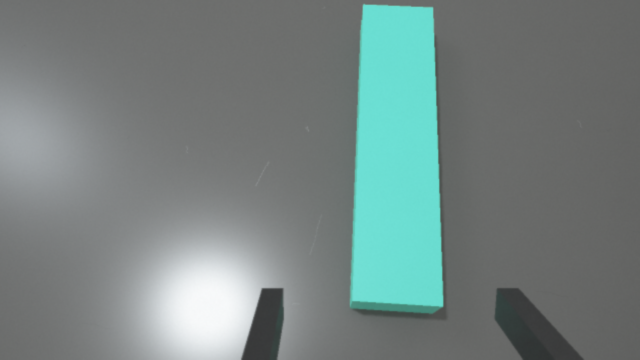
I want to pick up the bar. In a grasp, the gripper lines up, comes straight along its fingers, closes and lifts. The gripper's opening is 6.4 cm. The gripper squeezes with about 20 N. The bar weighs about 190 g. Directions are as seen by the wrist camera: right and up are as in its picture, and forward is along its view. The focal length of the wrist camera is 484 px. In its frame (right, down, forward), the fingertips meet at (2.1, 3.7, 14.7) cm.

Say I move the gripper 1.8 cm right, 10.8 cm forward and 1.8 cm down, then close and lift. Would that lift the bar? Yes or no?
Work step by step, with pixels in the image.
Open fingertips: (332, 284) and (454, 284)
Their height above the table: 0.9 cm
Way in: clear.
The fingers overlap it by 2.1 cm from their tips.
Width at the pads: 4.4 cm
Once gripped, the pads press on it head-on.
Weight: about 190 g
Center of mass: (394, 145)
The pads can hold that.
Answer: Yes
